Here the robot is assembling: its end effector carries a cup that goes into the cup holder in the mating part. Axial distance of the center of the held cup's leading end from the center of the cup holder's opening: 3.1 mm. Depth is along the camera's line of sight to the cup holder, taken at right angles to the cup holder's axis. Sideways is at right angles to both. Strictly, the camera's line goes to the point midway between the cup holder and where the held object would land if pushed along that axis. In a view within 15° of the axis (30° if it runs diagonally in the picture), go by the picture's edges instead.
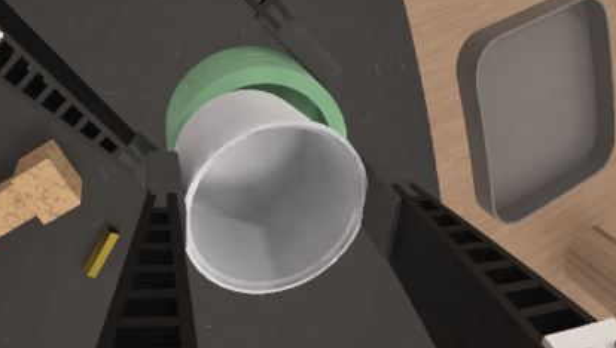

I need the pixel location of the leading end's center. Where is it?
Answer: (242, 156)

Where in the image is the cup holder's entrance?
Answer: (260, 155)

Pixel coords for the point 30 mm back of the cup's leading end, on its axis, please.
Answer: (271, 201)

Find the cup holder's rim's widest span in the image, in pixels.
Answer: 149 px

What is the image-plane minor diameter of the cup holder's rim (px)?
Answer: 132 px

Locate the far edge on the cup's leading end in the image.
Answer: (265, 208)

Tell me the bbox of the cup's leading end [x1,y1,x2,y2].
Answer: [173, 89, 307, 216]

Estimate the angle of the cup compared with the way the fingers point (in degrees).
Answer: 6 degrees

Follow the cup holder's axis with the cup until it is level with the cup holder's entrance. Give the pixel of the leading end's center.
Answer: (240, 152)

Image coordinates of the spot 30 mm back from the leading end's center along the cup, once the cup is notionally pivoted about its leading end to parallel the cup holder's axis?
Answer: (260, 202)

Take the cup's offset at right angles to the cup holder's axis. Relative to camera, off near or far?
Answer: Near

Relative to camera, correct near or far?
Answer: Far

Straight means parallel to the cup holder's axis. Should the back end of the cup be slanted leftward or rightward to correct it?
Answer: It should be slanted leftward.

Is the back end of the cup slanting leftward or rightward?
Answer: It slants rightward.
